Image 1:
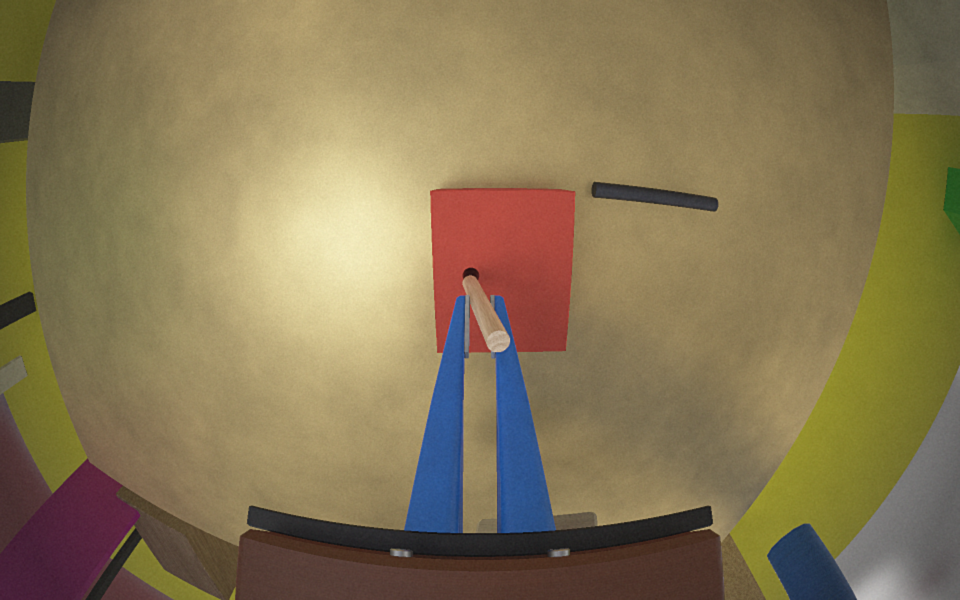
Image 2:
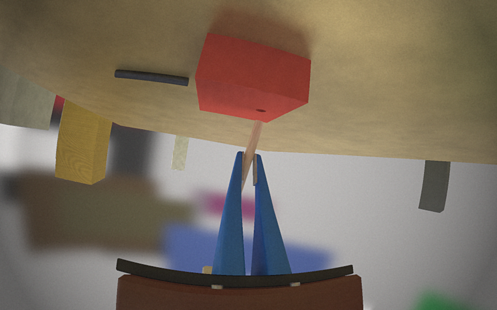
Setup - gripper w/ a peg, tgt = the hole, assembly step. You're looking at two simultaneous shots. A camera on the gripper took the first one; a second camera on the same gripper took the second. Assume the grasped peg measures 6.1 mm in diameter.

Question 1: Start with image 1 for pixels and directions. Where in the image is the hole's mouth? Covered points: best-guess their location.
(470, 275)
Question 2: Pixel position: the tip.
(470, 283)
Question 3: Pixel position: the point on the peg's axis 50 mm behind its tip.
(494, 333)
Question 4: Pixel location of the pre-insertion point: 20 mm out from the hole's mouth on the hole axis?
(469, 289)
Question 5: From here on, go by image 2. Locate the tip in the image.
(259, 121)
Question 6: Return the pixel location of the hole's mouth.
(260, 110)
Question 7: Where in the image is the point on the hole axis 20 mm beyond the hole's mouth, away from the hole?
(256, 139)
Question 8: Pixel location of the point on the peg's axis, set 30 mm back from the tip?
(245, 165)
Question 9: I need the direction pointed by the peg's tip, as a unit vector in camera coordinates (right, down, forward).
[0.30, -0.95, 0.05]
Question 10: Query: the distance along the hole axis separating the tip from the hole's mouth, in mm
8 mm
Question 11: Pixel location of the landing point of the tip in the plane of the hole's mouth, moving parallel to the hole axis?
(261, 110)
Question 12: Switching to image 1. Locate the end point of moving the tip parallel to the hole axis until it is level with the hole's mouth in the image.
(470, 277)
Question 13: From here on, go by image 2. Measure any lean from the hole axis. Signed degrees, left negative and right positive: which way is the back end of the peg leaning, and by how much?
-8.7°
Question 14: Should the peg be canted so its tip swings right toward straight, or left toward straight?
Left
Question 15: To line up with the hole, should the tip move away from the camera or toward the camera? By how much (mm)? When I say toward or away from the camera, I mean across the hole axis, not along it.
away, 1 mm
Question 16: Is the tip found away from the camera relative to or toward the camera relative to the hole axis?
toward
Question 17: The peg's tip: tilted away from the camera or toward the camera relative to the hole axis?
away
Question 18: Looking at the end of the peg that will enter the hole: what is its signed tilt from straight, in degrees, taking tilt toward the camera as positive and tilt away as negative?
-1.9°
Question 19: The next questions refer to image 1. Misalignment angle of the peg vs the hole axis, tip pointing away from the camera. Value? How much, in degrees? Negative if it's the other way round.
+1.1
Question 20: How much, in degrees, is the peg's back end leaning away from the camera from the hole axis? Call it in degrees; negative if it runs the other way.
-1.1
